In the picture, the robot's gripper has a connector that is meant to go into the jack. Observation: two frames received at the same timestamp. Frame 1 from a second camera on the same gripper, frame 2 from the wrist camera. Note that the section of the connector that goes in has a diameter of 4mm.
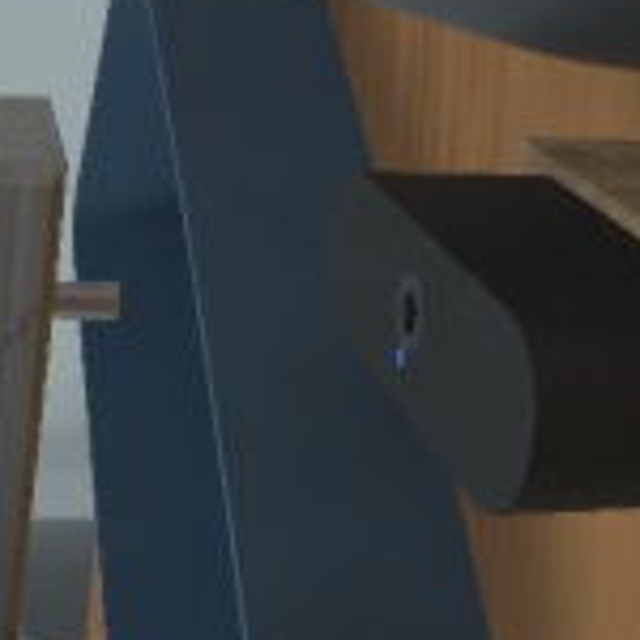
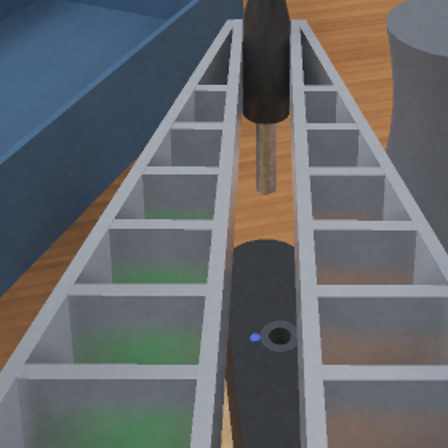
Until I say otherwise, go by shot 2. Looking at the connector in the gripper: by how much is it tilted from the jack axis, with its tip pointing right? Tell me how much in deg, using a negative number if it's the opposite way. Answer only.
0
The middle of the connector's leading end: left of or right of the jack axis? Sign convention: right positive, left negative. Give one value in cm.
-0.31
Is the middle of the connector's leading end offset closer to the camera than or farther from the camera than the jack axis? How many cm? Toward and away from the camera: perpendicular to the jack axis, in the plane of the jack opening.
farther, 0.74 cm
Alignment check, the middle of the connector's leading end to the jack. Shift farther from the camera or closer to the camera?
closer
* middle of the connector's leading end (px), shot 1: [121, 301]
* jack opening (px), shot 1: [410, 312]
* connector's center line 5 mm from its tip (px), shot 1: [74, 300]
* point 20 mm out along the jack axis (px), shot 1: [226, 311]
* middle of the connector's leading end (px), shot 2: [265, 190]
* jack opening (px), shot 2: [280, 336]
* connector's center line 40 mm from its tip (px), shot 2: [266, 7]
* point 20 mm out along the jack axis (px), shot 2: [281, 255]
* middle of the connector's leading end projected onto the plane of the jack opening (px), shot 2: [265, 309]
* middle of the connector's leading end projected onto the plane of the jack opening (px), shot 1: [385, 304]
